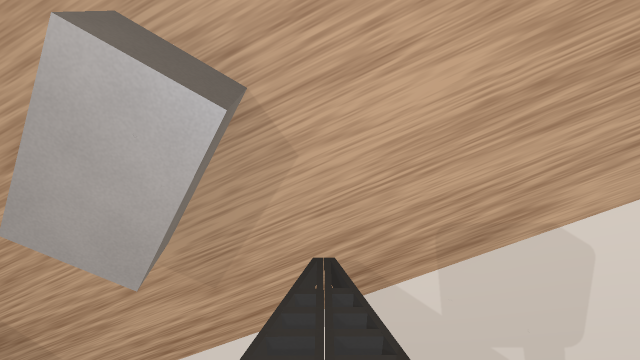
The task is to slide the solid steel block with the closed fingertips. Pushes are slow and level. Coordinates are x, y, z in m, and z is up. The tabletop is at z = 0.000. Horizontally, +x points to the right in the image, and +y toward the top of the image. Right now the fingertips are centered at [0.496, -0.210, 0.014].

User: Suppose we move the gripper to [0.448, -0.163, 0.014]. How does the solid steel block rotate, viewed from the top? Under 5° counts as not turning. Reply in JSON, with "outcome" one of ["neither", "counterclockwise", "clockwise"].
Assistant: {"outcome": "counterclockwise"}

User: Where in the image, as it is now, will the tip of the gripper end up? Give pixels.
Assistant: [132, 120]
